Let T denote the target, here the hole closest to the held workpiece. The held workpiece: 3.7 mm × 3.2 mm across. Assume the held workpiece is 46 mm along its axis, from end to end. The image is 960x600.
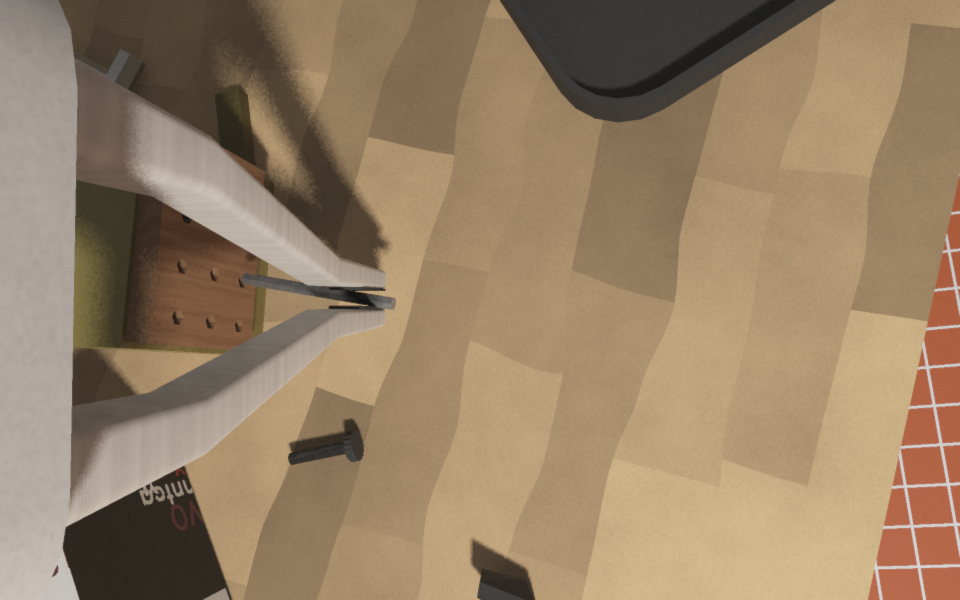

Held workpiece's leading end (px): (244, 278)
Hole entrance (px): (214, 274)
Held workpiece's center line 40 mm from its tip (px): (374, 300)
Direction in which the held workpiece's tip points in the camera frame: [-0.96, -0.16, 0.22]
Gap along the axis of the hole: 7 mm
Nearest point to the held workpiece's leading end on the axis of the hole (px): (238, 274)
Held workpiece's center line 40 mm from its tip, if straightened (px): (377, 280)
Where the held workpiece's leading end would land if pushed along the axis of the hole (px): (221, 278)

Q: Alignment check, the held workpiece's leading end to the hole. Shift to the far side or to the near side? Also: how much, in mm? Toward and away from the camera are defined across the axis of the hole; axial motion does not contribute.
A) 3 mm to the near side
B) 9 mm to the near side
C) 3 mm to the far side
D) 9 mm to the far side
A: A

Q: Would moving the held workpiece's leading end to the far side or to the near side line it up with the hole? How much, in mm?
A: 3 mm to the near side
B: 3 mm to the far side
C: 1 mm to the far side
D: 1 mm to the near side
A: A

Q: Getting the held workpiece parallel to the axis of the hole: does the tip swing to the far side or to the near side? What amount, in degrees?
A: Near side, 1°

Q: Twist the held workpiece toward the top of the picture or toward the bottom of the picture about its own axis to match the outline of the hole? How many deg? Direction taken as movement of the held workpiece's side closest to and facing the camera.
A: Unclear from this view: somewhere between 17° up and 13° down. A closer look or another angle would help.

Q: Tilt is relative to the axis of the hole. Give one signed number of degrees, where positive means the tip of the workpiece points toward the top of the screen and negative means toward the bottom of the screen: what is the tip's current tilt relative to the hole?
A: 8

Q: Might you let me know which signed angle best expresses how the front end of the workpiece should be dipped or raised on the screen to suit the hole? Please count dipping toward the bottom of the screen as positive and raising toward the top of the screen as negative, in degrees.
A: +8°
